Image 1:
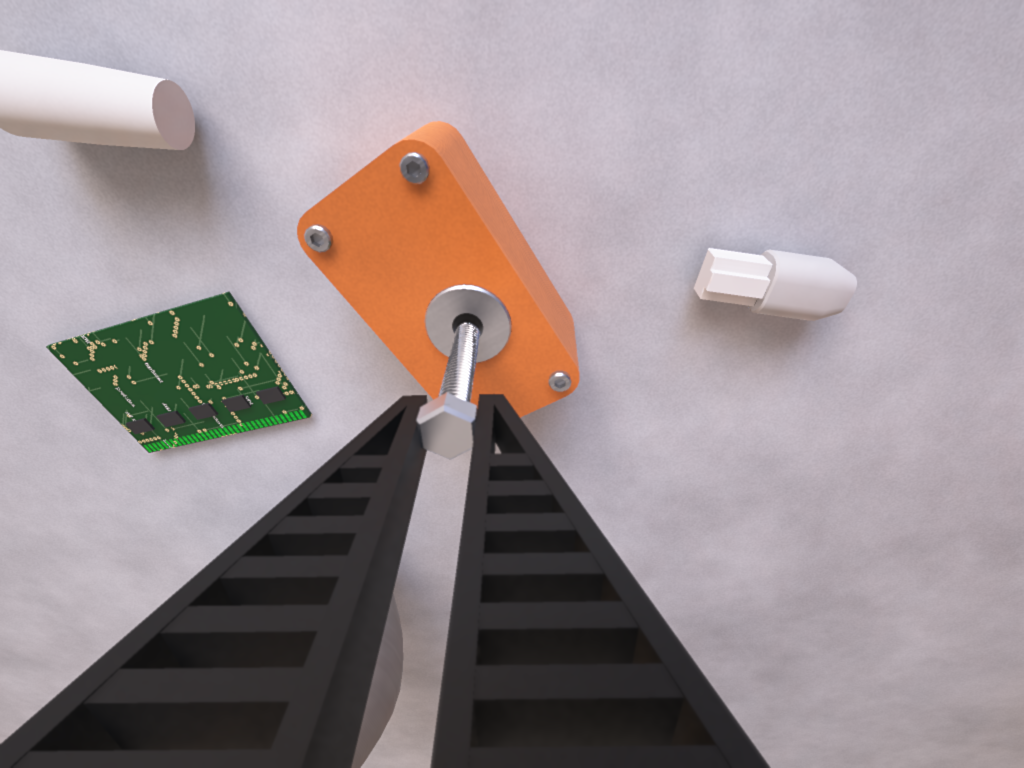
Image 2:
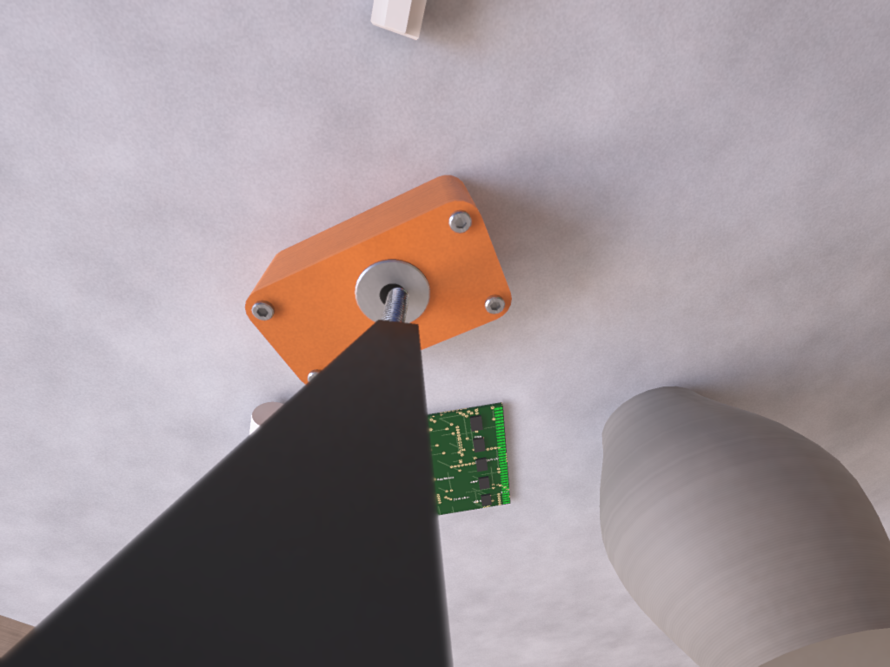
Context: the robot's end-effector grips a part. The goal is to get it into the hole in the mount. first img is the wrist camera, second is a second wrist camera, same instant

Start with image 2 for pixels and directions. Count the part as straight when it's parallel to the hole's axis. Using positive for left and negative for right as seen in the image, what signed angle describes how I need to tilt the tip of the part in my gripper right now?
6°

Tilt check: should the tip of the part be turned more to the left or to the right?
left

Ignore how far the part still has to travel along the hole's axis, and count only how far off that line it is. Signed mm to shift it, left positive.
1.6 mm

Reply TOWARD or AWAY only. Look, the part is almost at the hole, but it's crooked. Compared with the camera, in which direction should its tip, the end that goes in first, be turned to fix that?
TOWARD

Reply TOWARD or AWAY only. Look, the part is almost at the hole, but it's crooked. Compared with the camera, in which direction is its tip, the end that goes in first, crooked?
AWAY
